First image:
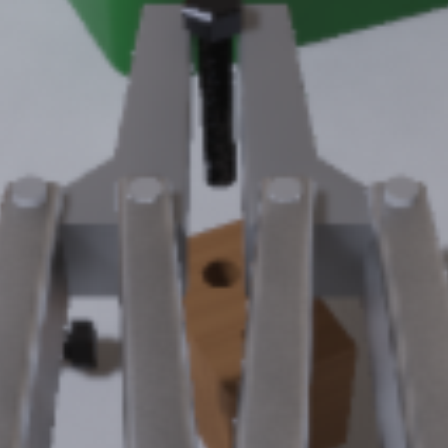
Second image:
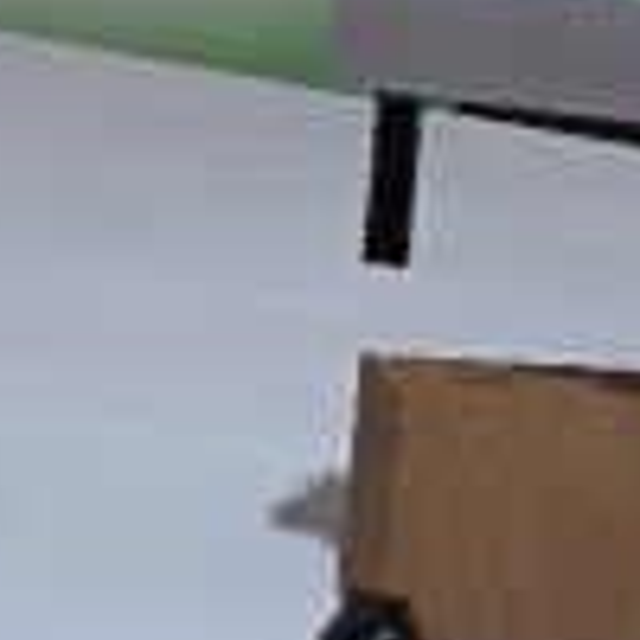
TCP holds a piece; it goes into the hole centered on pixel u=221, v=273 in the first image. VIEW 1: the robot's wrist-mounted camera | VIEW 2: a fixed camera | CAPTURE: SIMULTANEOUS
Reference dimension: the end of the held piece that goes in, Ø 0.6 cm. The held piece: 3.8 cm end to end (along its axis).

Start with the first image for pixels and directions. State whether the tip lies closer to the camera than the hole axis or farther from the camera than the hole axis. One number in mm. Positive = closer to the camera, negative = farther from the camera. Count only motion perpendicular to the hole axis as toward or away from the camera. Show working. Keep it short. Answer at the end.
The first image: tip at (220, 179), hole at (221, 273)
The second image: tip at (385, 262), hole at (484, 380)
Let g be the gap along the axis, d the offset away from the first image's camera, and s the offset to the right in the first image
s ≈ 0.2 mm
In the first image it looks 17.1 mm out along the axis: 0.7 g + 0.71 d = 17.1
In the second image it looks -12.4 mm across the axis (right is positive): -0.98 d + 0.18 s = -12.4
Solving: g = 11.6 mm, d = 12.7 mm
Answer: -12.7
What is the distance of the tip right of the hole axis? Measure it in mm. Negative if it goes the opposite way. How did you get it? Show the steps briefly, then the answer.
Tip at (220, 179), hole at (221, 273)
Gap along the axis ≈ 11.6 mm
Pushed straight in, it lands at (221, 226)
Its miss has a component of 1.0 px right
Scale that way ≈ 5.46 px/mm
Offset = 1.0 / 5.46 = 0.2 mm
Answer: 0.2
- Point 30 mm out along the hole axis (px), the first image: (218, 142)
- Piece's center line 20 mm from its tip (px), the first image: (216, 89)
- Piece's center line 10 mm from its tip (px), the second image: (393, 173)
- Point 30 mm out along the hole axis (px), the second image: (512, 111)
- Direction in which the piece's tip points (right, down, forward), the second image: [-0.10, 0.99, 0.11]
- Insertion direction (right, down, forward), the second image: [-0.10, 0.99, 0.09]
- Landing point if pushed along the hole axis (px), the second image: (374, 365)
